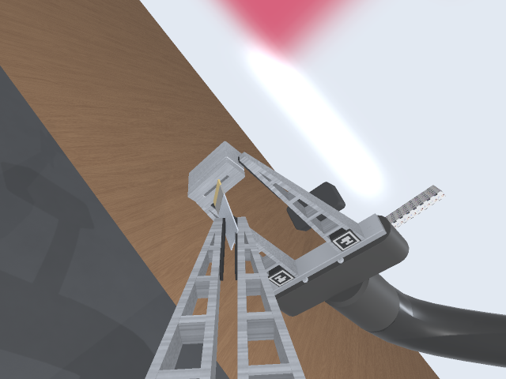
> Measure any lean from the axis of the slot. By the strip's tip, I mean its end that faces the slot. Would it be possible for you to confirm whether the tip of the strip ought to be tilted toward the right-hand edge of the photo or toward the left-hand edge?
It ought to be tilted toward the right-hand edge.

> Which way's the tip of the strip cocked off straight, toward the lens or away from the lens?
Toward

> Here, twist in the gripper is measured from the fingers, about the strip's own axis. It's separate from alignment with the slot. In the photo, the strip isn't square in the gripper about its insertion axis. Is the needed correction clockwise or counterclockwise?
Counterclockwise

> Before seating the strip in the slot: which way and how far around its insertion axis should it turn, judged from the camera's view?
clockwise 37°

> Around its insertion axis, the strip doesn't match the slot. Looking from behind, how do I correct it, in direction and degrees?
Clockwise by 37°

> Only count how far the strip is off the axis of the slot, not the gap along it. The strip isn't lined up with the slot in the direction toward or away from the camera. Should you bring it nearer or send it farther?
Farther
